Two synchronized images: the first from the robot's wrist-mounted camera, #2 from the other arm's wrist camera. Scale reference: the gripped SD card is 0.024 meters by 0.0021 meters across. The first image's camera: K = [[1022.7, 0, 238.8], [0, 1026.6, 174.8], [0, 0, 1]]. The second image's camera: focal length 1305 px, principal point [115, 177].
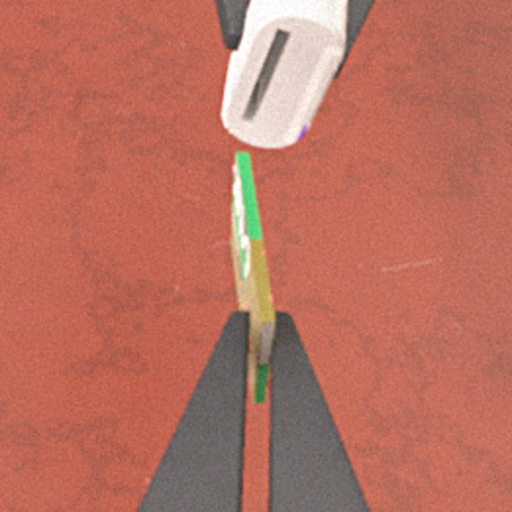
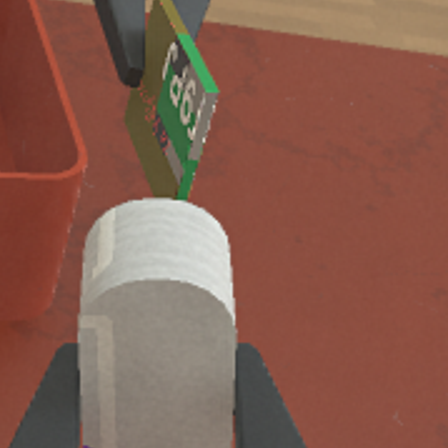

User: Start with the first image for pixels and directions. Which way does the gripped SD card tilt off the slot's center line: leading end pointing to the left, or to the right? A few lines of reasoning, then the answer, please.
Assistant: Leading end at [239, 199]
30 mm back along its center line: [261, 353]
If it were straight, that would be at [218, 348]
The difference has a component of 44.0 px to the right
At about 6.67 px/mm, that's 44.0 / 6.67 = 6.6 mm
Its tail end leans asin(6.6 / 30) = 13° that way, so its leading end points to the left
Final answer: left
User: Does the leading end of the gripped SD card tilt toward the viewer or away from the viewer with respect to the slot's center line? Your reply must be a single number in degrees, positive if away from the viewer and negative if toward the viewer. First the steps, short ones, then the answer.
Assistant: If it were straight, the gripped SD card would be seen about 48° from end-on
It's seen about 51° from end-on
Its tail end leans 51 - 48 = 3° away from the viewer, so its leading end points toward the viewer
Final answer: -3
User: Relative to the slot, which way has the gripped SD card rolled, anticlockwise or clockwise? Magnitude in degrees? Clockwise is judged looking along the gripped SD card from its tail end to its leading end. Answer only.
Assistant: anticlockwise, 14°
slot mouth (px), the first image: [264, 78]
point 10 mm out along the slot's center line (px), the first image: [260, 113]
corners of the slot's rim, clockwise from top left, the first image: [277, 28], [291, 32], [253, 123], [240, 119]
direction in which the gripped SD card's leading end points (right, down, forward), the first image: [-0.11, -0.76, 0.64]
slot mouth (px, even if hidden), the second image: [183, 306]
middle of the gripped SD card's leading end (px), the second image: [192, 162]
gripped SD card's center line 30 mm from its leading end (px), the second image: [147, 63]
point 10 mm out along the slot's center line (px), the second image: [182, 257]
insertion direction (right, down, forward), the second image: [-0.02, 0.56, -0.83]
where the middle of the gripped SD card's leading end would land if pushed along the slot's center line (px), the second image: [198, 303]
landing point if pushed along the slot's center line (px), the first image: [256, 73]
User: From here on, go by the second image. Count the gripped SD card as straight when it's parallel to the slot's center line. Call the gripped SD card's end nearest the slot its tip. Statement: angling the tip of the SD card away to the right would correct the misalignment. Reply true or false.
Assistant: false
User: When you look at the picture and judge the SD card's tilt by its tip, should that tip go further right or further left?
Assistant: The tip should go further left.
